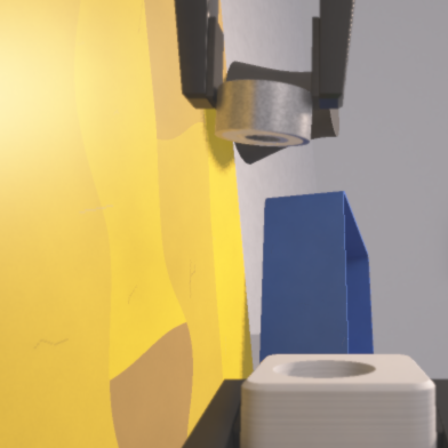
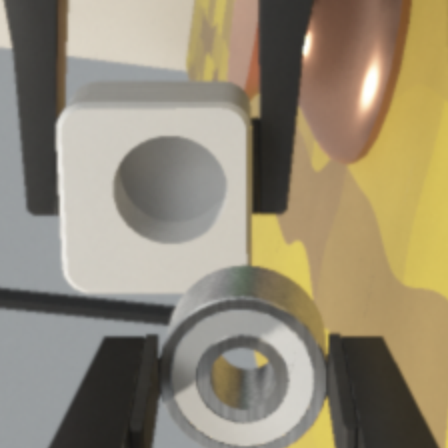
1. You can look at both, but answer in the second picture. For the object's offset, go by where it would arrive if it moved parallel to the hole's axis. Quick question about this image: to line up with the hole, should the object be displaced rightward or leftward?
It should be displaced leftward.
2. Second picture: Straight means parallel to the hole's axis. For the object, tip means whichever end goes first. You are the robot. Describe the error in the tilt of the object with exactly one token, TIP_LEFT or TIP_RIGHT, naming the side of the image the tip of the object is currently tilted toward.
TIP_RIGHT
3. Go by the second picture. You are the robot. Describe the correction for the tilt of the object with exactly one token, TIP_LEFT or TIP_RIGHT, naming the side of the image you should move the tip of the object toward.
TIP_LEFT
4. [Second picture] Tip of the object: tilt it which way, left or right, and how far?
4° to the left
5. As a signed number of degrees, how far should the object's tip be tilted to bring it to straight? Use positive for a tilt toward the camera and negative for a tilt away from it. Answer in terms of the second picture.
+4°
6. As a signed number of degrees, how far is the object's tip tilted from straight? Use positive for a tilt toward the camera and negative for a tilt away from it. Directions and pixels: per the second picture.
-4°
